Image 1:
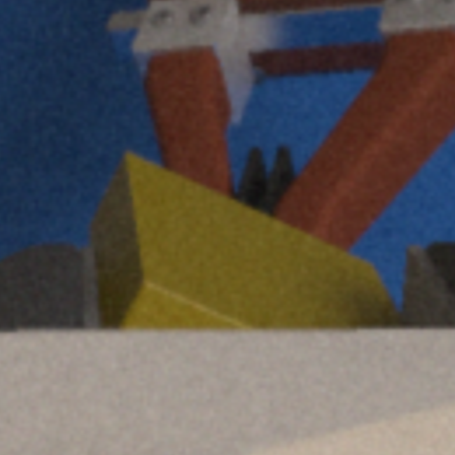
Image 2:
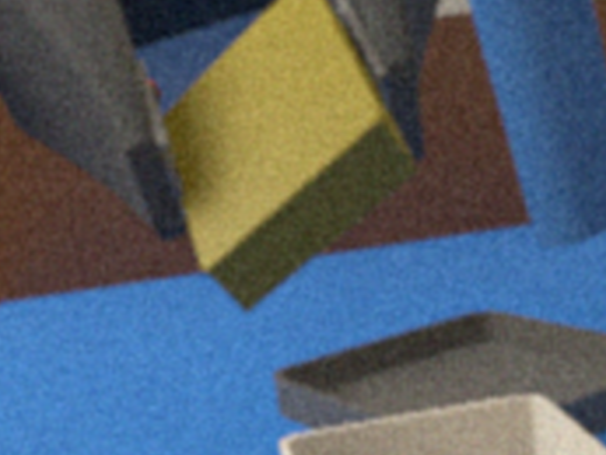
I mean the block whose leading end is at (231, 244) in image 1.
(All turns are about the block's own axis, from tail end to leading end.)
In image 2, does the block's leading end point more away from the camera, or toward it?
toward
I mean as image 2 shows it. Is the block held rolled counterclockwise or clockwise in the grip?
counterclockwise
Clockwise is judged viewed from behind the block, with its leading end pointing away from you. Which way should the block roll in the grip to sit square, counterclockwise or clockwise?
counterclockwise
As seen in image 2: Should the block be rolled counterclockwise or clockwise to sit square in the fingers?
clockwise
